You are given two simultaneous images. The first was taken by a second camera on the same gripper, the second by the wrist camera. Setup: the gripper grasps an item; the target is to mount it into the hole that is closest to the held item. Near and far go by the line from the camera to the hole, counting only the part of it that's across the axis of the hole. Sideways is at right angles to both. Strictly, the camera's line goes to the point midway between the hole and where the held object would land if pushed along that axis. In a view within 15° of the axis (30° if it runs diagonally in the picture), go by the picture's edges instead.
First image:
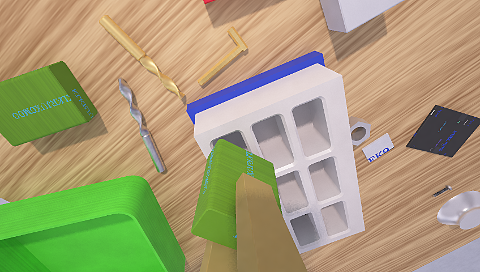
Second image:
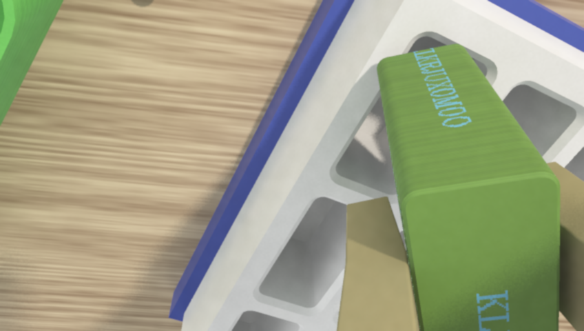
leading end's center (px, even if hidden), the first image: (240, 161)
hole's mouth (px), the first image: (237, 161)
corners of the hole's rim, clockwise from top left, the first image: (210, 142), (239, 131), (260, 177), (234, 187)
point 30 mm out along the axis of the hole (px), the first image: (242, 186)
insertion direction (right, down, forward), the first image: [-0.13, -0.48, 0.87]
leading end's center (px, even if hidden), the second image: (429, 133)
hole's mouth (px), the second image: (408, 126)
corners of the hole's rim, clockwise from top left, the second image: (422, 34), (495, 70), (397, 201), (332, 176)
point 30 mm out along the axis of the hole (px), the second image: (437, 191)
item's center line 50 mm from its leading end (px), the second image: (468, 250)
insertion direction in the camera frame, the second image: [-0.04, -0.56, 0.83]
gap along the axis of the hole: 6 mm
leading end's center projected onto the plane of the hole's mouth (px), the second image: (424, 123)
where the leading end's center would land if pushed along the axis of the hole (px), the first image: (239, 157)
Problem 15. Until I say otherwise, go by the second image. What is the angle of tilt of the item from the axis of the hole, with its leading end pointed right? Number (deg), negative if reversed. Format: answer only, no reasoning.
4
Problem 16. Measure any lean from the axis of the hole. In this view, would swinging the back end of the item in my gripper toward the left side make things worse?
Yes
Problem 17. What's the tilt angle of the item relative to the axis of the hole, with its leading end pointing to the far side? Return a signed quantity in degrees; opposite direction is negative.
8
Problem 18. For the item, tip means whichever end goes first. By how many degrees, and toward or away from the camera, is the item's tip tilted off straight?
8 degrees, away from the camera.
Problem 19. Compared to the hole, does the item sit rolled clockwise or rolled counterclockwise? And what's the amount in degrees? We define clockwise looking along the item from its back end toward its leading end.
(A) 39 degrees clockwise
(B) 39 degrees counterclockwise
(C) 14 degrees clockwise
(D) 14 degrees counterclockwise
B
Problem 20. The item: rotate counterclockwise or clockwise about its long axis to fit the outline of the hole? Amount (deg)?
clockwise, 39 degrees
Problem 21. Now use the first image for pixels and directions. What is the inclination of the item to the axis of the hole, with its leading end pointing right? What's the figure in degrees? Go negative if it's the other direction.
9
